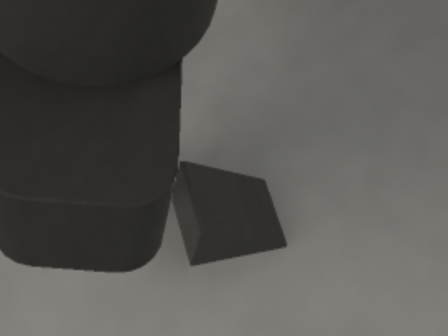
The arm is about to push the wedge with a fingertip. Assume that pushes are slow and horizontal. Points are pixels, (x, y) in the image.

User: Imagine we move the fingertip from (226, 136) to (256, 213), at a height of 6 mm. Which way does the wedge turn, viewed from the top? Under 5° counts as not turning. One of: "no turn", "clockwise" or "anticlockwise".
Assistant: clockwise
